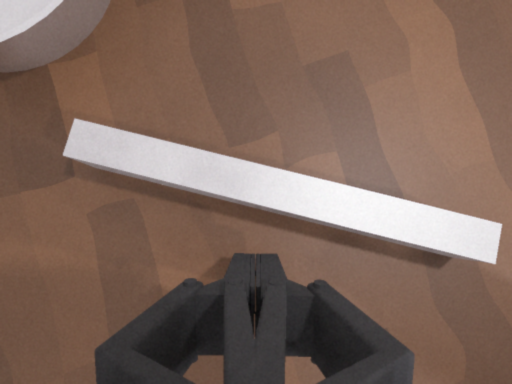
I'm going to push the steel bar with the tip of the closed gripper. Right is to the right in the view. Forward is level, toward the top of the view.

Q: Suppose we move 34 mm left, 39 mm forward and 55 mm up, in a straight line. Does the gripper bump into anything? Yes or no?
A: No

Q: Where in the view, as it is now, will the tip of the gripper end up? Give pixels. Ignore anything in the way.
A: [144, 170]

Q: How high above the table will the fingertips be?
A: 71 mm

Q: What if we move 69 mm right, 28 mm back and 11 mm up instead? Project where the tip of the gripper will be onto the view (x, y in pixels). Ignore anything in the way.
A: [418, 347]

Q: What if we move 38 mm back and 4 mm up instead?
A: [255, 366]

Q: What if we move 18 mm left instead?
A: [217, 276]

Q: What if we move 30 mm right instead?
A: [320, 276]
